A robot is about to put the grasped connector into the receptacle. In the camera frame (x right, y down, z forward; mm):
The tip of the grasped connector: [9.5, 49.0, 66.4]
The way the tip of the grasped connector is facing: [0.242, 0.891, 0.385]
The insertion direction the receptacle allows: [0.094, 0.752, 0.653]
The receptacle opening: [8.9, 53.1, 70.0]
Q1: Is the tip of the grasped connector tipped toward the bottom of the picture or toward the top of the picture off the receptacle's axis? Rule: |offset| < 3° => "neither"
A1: down
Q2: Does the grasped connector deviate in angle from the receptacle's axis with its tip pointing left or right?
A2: right
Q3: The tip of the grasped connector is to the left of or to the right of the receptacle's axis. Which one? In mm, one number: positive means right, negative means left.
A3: 1.2
